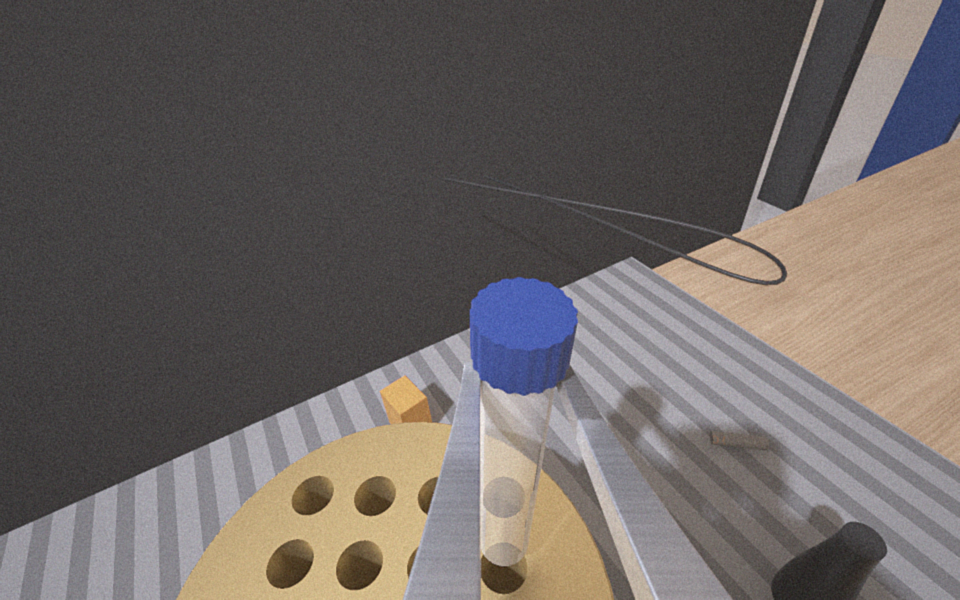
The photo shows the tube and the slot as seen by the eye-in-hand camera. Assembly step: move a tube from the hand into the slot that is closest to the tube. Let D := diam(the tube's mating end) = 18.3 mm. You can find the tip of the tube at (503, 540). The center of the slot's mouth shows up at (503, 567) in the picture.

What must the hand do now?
Tilt the tube's top 4° to the left, pivoting on its leading end. Shift the tube 1.0 mm to the left and 2.3 mm nearer to the camera. Then guide it straight in.
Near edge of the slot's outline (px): (505, 594)
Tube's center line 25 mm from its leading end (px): (506, 509)
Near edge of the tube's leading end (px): (505, 564)
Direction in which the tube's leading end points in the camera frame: [0.00, 0.76, 0.65]

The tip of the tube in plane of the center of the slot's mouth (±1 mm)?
No
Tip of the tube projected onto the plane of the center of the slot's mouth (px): (505, 560)
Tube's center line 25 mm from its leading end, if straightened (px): (500, 507)
